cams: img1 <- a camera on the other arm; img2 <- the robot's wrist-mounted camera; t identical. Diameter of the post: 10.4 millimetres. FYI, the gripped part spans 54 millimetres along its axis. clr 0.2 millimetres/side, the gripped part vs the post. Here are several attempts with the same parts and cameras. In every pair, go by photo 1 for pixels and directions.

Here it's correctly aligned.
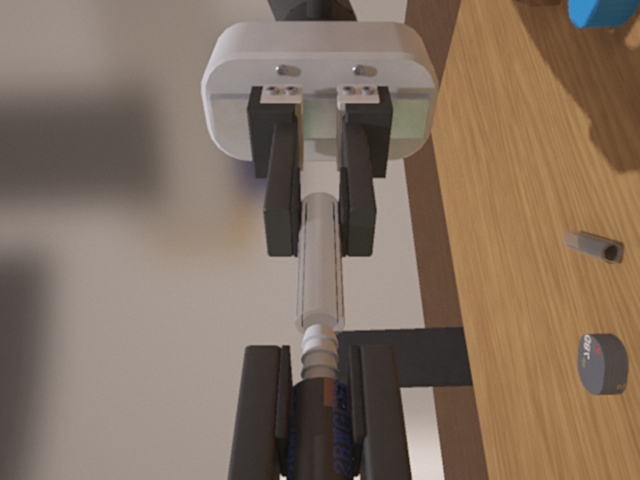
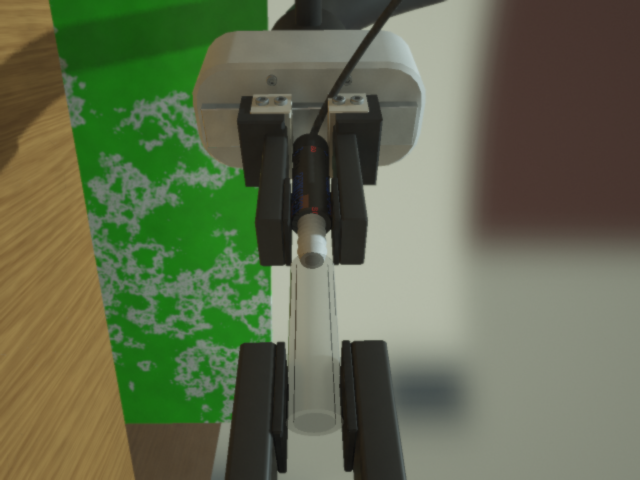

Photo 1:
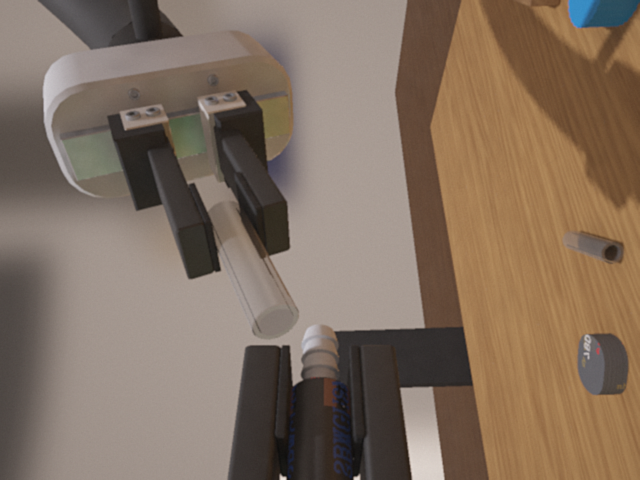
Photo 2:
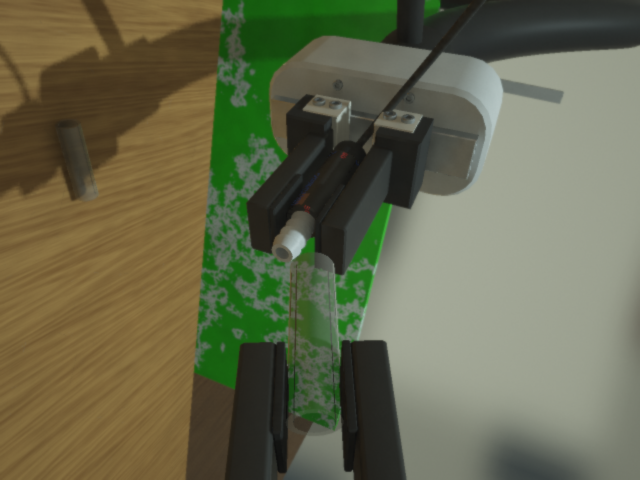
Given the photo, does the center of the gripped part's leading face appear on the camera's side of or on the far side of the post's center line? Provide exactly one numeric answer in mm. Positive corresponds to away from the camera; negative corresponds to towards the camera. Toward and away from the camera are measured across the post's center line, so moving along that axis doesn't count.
-0.3
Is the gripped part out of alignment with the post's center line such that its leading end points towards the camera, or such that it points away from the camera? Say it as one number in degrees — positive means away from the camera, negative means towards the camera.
-4

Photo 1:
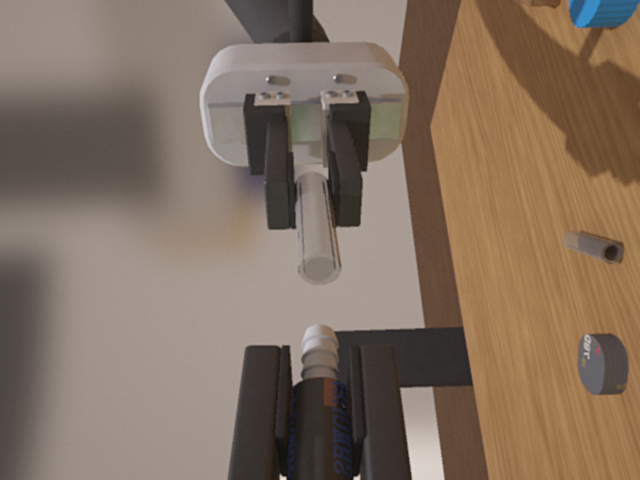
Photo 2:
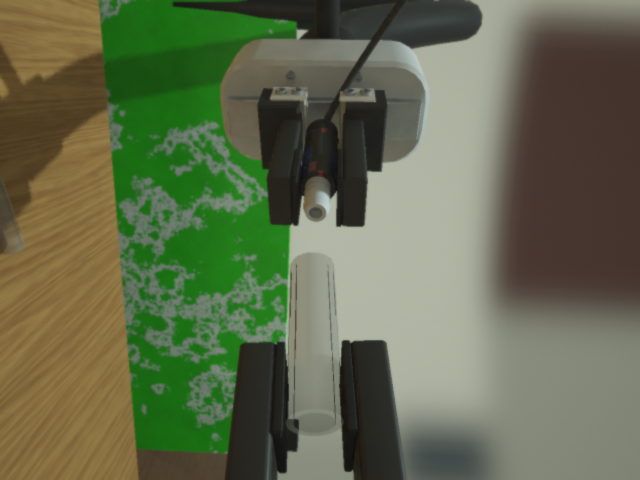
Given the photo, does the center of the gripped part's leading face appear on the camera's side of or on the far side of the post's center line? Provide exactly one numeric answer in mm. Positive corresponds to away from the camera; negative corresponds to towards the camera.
2.9
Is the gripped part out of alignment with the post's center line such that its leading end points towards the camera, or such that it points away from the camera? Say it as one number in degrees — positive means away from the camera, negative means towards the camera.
-6

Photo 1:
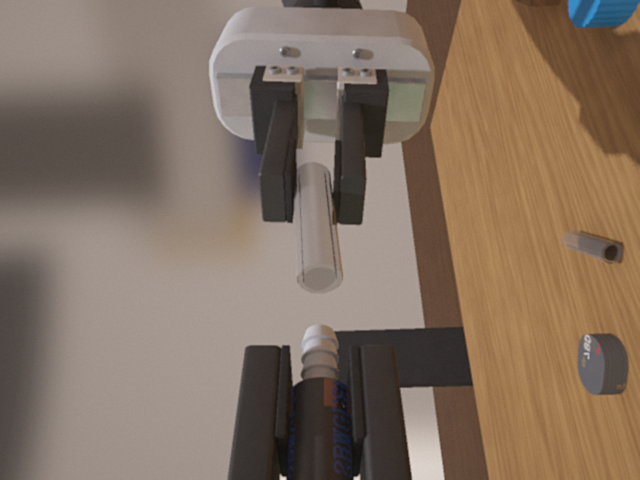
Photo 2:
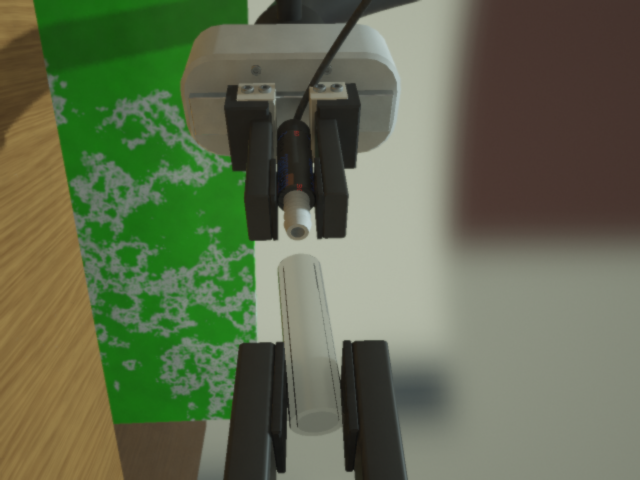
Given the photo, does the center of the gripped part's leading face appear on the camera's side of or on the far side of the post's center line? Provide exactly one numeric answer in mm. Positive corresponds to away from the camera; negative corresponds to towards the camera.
-1.4
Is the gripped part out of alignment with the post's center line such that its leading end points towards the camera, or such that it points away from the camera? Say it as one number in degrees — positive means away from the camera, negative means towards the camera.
0

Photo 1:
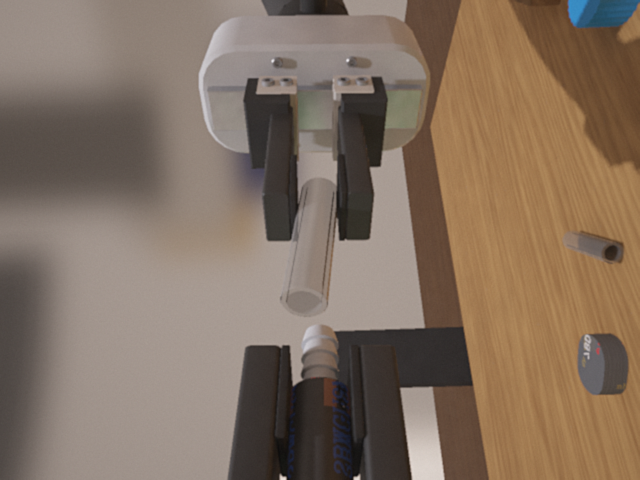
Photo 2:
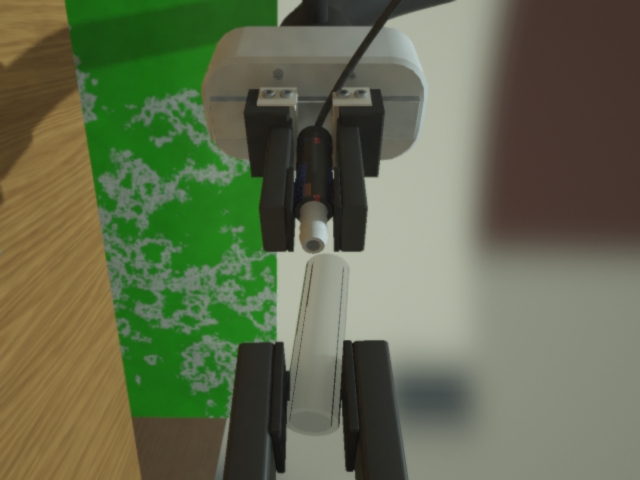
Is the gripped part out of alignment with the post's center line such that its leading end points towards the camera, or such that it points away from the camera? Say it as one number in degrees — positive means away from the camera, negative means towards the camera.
1

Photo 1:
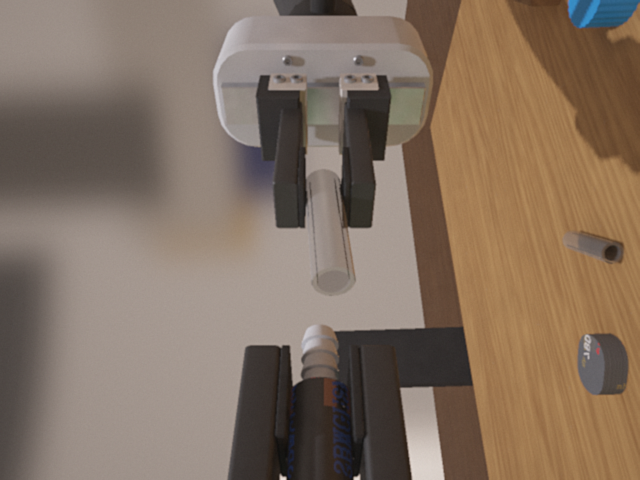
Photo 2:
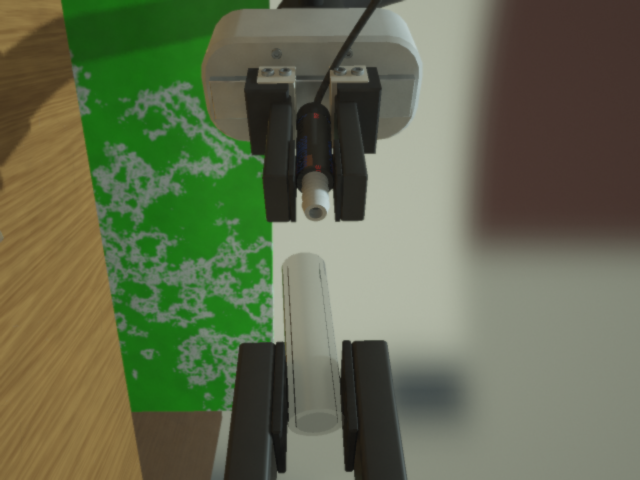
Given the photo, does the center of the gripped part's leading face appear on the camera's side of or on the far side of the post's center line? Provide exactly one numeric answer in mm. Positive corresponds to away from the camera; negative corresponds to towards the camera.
4.0
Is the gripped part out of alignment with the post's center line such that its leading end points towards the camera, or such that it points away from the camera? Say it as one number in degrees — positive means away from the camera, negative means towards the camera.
0
